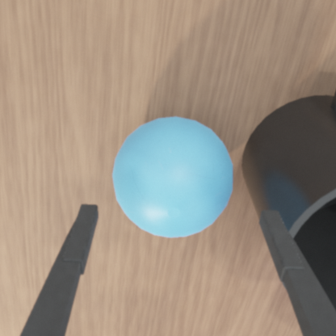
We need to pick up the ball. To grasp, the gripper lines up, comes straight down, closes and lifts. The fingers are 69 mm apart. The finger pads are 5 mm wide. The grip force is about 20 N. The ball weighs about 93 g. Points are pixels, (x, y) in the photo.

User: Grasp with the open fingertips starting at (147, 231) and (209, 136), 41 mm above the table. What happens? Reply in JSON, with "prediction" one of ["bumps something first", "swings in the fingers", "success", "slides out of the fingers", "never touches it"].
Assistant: {"prediction": "success"}
